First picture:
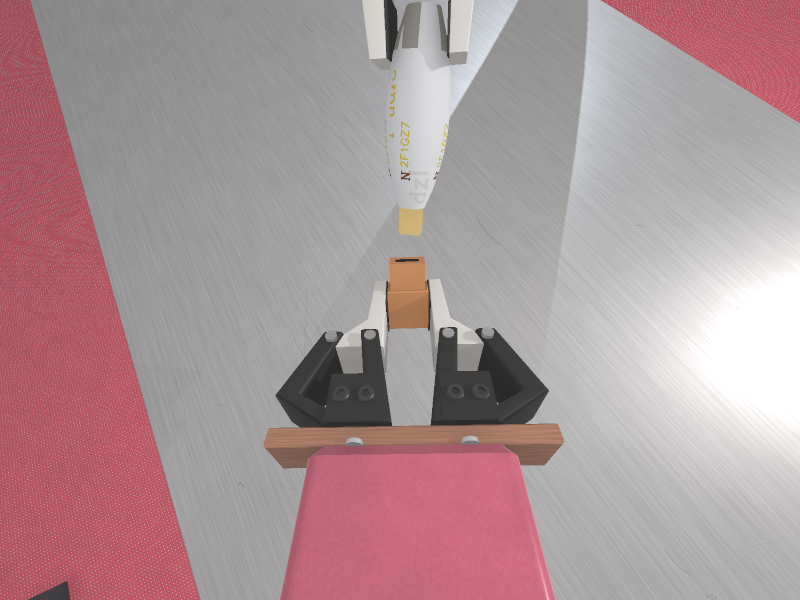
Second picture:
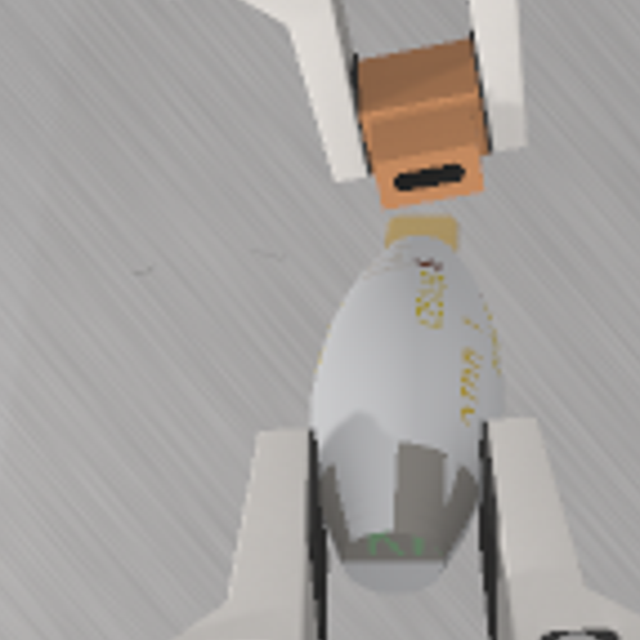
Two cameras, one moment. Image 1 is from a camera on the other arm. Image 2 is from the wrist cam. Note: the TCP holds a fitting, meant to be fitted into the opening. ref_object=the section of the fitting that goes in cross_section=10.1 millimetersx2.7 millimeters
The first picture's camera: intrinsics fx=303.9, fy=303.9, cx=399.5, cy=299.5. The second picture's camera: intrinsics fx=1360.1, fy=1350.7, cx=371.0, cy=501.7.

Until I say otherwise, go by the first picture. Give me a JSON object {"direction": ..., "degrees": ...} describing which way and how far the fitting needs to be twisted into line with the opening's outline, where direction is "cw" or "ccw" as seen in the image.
{"direction": "ccw", "degrees": 9}
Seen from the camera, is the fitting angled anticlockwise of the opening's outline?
No
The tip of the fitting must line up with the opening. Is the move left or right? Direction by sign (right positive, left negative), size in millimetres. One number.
-1
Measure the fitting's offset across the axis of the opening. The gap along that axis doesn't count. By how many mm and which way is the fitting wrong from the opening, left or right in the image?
1 mm right
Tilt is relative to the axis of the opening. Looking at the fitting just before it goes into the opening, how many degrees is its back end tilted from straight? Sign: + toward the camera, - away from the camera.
+3°
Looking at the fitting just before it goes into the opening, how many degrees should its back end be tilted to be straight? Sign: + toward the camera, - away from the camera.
-3°
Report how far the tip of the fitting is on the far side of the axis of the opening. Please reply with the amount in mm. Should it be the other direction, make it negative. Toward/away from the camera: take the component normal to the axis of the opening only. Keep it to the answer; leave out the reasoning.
0
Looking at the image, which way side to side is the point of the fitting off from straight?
Left
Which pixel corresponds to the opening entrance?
[407, 260]
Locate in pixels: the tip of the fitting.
[409, 234]
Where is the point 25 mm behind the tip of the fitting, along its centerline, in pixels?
[413, 170]
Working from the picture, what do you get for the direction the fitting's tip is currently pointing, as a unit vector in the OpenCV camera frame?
[-0.04, 0.85, 0.53]
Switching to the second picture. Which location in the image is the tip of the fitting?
[423, 222]
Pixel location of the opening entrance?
[429, 177]
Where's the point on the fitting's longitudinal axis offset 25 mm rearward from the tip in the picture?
[414, 318]
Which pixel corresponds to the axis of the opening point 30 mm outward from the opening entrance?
[439, 291]
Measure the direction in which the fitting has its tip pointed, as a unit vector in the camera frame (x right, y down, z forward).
[0.07, -0.65, 0.75]
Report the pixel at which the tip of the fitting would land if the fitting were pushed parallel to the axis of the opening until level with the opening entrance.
[419, 180]
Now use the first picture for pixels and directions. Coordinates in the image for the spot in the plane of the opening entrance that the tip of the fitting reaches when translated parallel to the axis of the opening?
[410, 260]
